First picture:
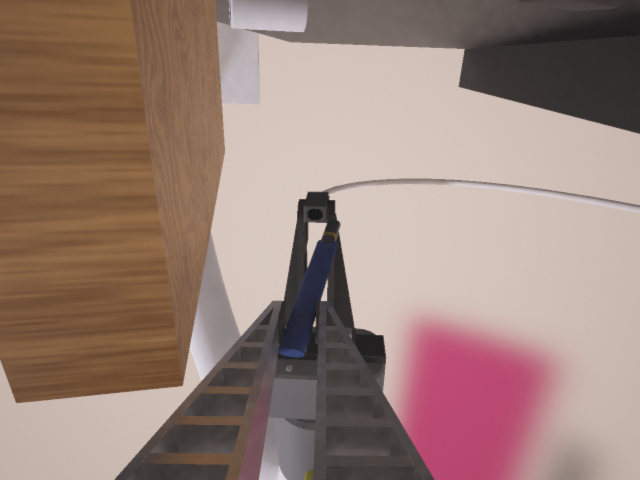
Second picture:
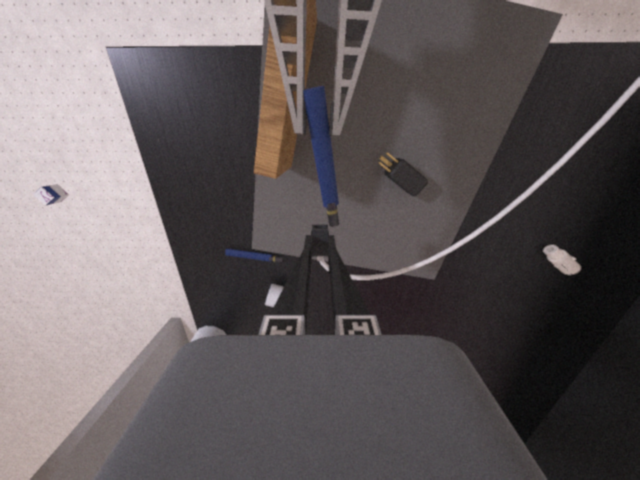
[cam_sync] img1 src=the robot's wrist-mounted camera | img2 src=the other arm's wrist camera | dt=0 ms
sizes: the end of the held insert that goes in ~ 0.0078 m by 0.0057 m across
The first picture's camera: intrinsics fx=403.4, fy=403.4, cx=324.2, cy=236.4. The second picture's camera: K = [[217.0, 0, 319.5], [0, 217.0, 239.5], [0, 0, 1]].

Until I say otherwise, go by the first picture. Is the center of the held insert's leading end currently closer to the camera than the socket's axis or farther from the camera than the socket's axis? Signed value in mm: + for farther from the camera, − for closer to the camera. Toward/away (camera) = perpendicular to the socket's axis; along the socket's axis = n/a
2.4
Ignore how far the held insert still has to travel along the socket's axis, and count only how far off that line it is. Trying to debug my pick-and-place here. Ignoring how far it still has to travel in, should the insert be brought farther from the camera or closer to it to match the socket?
Closer
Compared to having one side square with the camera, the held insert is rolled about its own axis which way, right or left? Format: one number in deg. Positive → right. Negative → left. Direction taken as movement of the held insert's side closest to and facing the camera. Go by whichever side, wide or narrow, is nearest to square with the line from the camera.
-20
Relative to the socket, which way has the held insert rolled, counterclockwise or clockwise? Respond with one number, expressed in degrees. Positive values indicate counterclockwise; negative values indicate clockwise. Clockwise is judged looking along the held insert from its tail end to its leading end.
5
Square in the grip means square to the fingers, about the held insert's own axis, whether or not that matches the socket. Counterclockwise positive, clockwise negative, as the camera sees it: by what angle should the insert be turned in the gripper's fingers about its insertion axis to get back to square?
-7°
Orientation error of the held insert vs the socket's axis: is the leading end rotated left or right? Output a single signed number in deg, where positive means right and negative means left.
8
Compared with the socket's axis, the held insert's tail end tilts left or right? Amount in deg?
left, 8°
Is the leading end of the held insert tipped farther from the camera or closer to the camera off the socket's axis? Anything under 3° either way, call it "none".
closer
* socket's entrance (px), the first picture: (315, 214)
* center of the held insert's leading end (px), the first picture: (334, 223)
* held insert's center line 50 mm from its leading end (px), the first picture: (312, 287)
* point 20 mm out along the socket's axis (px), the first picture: (312, 229)
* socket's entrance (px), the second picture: (319, 226)
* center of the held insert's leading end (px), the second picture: (334, 224)
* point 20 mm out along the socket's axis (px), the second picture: (319, 201)
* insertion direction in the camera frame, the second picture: [0.00, 0.89, 0.45]
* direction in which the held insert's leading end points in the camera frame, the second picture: [0.16, 0.75, 0.64]
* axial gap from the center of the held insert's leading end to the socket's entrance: 3.4 mm
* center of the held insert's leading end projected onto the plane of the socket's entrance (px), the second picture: (334, 228)
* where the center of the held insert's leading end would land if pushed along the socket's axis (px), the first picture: (334, 221)
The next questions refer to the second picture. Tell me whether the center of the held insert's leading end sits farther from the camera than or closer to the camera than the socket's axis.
closer
